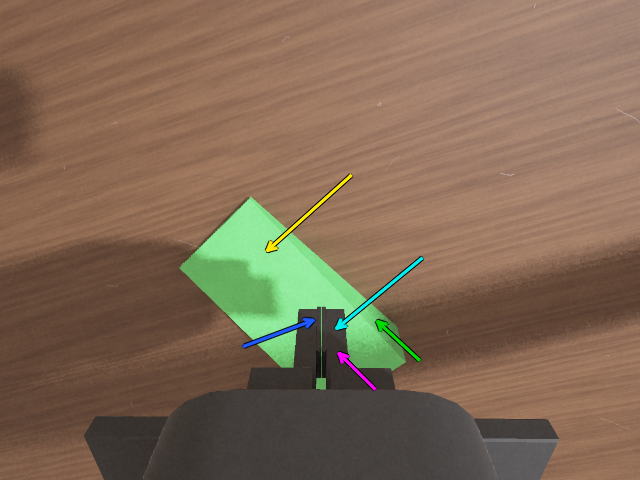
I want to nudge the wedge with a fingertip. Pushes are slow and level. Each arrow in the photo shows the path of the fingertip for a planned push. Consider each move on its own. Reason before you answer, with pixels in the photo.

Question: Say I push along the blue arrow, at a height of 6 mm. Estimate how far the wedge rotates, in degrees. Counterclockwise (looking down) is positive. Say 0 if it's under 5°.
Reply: Center of mass: (312, 323)
Path: (244, 346) to (313, 320)
Looking along the push, its line passes 1 mm right of the center of mass.
That leaves almost no lever to turn it.
Answer: 0

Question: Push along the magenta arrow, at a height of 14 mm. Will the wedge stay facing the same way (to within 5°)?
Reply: Center of mass: (312, 323)
Path: (374, 388) to (339, 353)
Looking along the push, its line passes 1 mm right of the center of mass.
That leaves almost no lever to turn it.
Answer: Yes
